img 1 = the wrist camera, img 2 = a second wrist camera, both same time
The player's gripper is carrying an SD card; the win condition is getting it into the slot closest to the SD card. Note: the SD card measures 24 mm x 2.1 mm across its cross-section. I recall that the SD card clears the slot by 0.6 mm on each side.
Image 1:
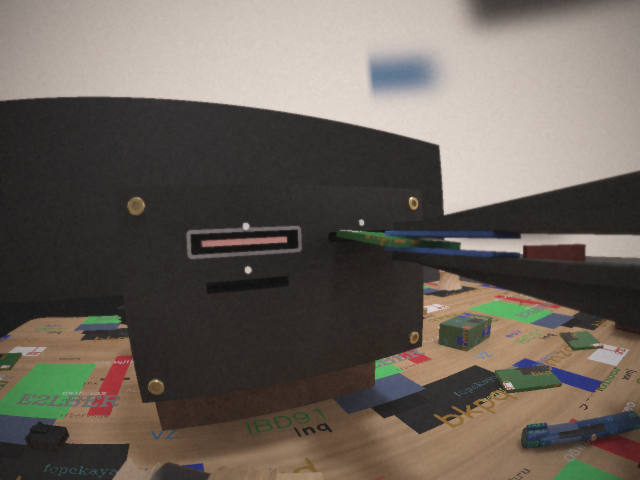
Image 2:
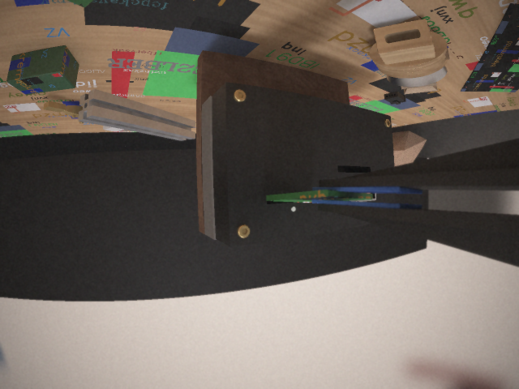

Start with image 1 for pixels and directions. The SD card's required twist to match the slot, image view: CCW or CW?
CCW

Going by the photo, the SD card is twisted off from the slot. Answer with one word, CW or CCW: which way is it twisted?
CW

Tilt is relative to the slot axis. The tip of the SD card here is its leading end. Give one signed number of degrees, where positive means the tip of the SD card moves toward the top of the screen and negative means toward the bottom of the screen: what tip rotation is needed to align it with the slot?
-4.2

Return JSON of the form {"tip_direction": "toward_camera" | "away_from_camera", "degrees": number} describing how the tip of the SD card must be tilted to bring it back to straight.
{"tip_direction": "toward_camera", "degrees": 5.1}

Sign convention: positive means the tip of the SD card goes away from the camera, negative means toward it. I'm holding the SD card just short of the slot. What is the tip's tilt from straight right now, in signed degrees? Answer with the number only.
5.1

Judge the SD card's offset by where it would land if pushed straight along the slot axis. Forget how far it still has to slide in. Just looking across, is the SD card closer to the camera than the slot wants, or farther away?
farther away

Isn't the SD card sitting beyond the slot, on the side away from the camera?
Yes

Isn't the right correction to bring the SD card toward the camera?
Yes
